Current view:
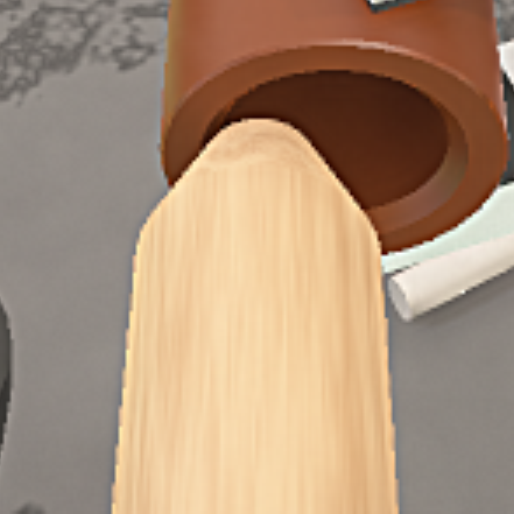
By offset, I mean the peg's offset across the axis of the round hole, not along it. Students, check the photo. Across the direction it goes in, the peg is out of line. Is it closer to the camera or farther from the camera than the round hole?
Closer
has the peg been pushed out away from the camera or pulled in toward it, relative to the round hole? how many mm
pulled in toward the camera, 1.5 mm
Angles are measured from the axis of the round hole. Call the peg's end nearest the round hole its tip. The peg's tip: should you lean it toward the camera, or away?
toward
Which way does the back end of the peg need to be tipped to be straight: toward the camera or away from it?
The back end needs to be tipped away from the camera.
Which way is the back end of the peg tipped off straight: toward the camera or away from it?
The back end is tipped toward the camera.
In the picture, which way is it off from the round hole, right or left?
left
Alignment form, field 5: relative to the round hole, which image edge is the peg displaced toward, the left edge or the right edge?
Left edge
